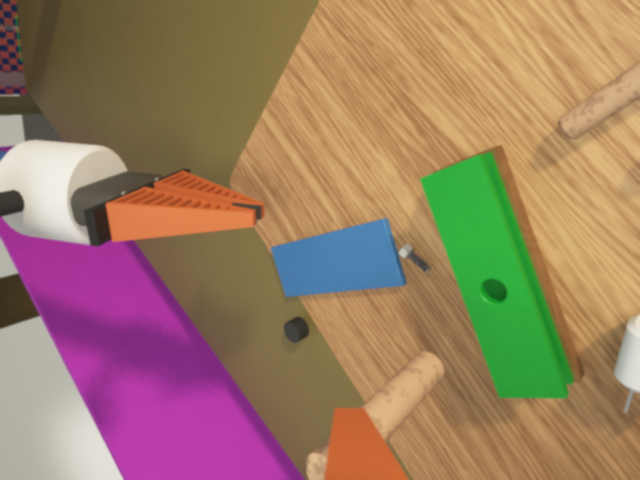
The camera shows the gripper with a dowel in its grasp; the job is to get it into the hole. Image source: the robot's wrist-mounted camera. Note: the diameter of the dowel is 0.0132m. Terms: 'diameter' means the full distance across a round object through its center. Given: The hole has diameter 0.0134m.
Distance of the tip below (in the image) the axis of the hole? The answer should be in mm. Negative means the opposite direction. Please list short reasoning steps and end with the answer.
Tip at (430, 365), hole at (493, 291)
Gap along the axis ≈ 75.3 mm
Pushed straight in, it lands at (492, 301)
Its miss has a component of 10.0 px toward the bottom of the picture
Scale that way ≈ 1.73 px/mm
Offset = 10.0 / 1.73 = 5.8 mm
Answer: 5.8

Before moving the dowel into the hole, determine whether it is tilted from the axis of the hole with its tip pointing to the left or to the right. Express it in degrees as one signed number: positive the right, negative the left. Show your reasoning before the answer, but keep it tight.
Tip at (430, 365)
50 mm back along its center line: (360, 436)
If it were straight, that would be at (360, 436)
The difference has a component of 0.0 px to the right
At about 3.03 px/mm, that's 0.0 / 3.03 = 0.0 mm
Its tail end leans asin(0.0 / 50) = 0° that way
Answer: 0

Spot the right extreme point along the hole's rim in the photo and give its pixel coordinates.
(506, 294)

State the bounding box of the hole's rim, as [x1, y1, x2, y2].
[480, 279, 506, 303]

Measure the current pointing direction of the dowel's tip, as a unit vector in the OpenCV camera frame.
[0.63, -0.23, 0.74]
